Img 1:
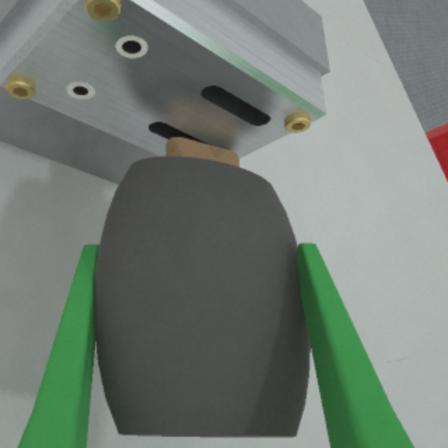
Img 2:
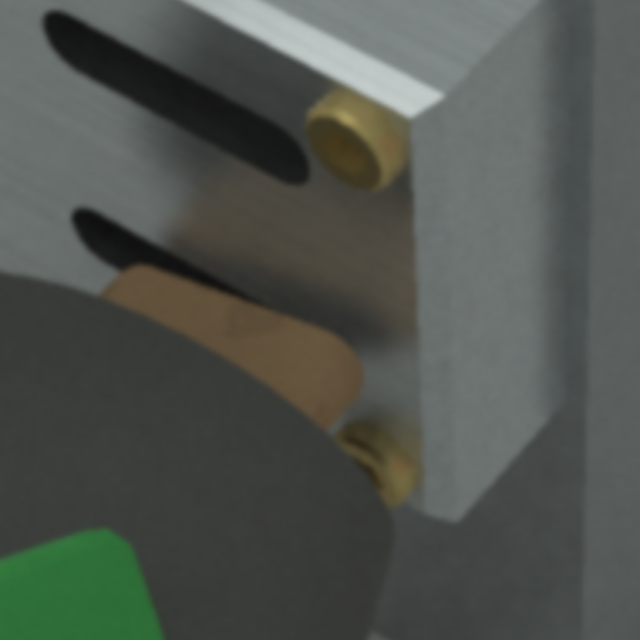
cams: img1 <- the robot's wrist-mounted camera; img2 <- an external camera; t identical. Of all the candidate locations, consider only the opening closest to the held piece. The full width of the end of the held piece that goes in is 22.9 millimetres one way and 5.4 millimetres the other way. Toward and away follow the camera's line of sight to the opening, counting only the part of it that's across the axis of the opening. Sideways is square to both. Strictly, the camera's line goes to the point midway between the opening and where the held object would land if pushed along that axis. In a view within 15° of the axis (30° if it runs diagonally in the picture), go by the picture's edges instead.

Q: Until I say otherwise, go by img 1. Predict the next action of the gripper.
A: Roll the held piece 14° clockwise, as seen from its tail end. Move the held piece 5.7 mm to the left and 2.7 mm toward the viewer. Then push it straight in.

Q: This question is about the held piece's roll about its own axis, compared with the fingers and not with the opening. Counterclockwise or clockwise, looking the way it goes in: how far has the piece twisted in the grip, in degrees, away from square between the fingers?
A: clockwise, 26 degrees
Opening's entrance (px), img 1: (182, 139)
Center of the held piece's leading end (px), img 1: (203, 148)
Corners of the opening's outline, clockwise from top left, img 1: (144, 128), (158, 119), (218, 149), (204, 156)
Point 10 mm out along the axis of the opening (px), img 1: (183, 170)
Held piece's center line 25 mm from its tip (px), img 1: (205, 230)
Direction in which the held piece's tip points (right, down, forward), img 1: [0.00, -0.90, 0.43]
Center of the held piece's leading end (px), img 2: (245, 324)
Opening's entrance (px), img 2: (195, 290)
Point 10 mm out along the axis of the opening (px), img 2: (107, 379)
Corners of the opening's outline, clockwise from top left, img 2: (69, 195), (320, 335), (323, 387), (77, 247)
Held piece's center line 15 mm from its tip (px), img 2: (111, 462)
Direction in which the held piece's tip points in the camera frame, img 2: [0.62, -0.63, 0.47]
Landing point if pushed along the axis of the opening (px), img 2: (259, 309)
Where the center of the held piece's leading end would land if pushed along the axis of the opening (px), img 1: (203, 143)

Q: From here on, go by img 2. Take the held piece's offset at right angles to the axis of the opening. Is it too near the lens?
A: Yes

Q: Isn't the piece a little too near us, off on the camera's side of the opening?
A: Yes
